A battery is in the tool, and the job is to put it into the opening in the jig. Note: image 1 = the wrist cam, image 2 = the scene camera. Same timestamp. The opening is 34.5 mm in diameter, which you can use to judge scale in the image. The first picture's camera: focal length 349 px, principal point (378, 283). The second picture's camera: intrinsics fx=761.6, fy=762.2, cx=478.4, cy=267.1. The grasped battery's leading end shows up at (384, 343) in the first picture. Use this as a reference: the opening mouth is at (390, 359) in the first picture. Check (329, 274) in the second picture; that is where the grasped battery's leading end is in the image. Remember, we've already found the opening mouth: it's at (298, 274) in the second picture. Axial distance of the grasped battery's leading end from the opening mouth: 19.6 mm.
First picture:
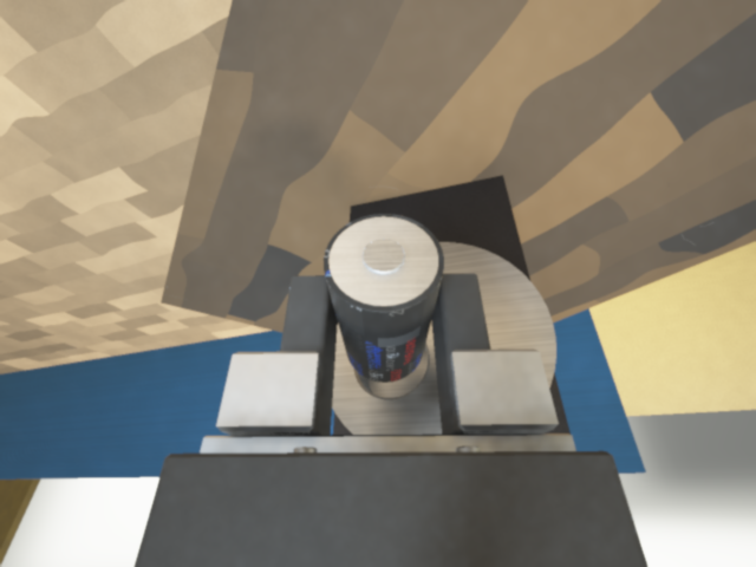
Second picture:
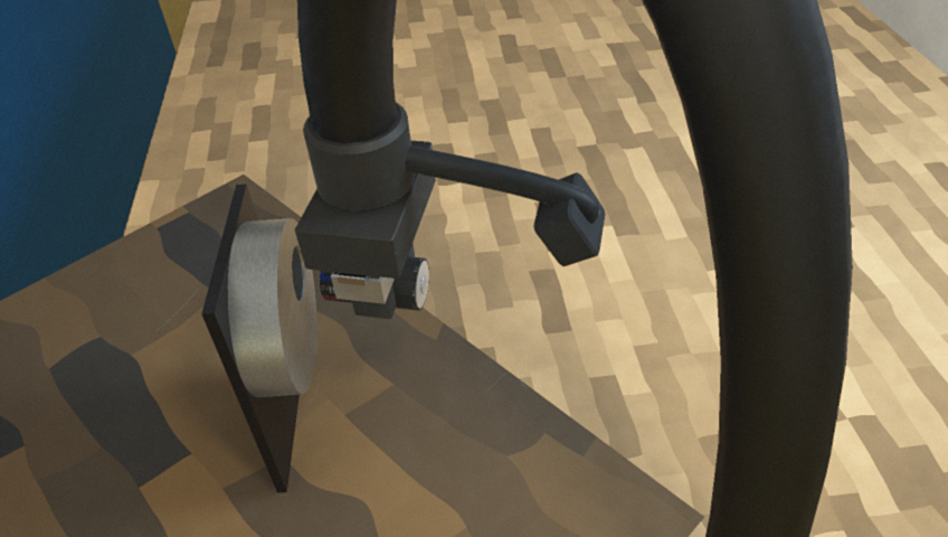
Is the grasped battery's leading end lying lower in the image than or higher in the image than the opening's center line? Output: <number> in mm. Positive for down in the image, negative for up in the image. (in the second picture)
1.5

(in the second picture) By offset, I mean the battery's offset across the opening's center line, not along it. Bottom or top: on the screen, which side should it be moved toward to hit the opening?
top

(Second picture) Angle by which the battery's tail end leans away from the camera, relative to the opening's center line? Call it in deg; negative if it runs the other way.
-11

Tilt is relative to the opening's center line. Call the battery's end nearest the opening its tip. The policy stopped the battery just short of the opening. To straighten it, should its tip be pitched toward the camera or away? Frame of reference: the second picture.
Its tip should be pitched toward the camera.

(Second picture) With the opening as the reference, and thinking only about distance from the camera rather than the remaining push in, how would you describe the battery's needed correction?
Further from the camera

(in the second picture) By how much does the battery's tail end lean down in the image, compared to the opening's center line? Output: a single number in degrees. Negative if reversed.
10

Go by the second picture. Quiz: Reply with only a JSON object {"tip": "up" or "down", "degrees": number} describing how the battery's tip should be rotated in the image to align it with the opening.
{"tip": "down", "degrees": 10}
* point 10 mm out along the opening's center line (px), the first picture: (385, 351)
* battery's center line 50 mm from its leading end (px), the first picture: (383, 279)
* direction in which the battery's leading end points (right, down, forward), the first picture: [0.02, 0.53, 0.85]
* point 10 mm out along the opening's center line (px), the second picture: (314, 273)
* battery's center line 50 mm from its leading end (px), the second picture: (405, 282)
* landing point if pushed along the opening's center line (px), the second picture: (298, 276)
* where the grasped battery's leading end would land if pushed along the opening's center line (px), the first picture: (395, 359)

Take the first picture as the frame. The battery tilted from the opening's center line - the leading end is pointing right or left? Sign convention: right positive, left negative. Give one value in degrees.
-15

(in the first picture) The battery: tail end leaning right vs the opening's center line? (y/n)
yes
